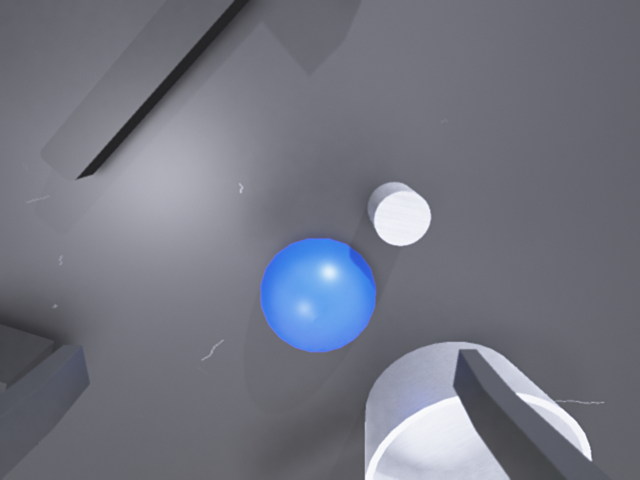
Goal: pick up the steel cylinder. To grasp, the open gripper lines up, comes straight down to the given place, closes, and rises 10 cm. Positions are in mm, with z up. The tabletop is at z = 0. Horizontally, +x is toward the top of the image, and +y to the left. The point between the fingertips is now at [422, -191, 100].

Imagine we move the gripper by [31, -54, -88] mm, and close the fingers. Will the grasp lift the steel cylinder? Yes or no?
Yes

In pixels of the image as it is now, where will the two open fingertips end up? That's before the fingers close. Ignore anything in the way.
[286, 194] and [506, 199]
